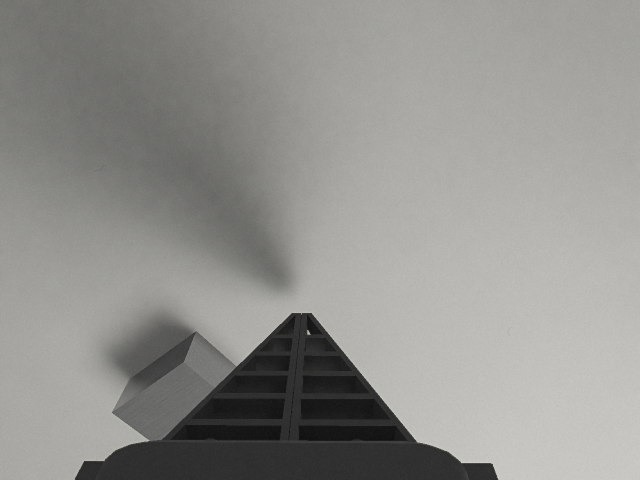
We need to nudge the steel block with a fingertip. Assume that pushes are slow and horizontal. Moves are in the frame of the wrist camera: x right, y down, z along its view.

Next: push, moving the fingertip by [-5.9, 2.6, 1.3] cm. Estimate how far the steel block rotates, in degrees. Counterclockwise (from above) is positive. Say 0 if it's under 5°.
36
